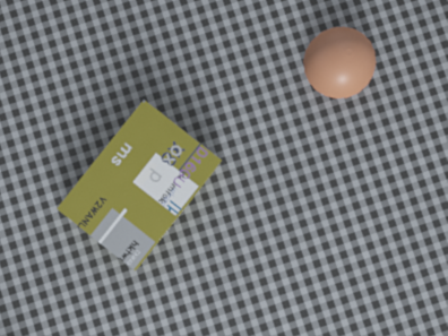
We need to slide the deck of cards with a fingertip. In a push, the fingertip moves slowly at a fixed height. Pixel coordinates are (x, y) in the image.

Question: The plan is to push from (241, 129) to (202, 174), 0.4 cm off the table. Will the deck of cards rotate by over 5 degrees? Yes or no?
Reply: Yes
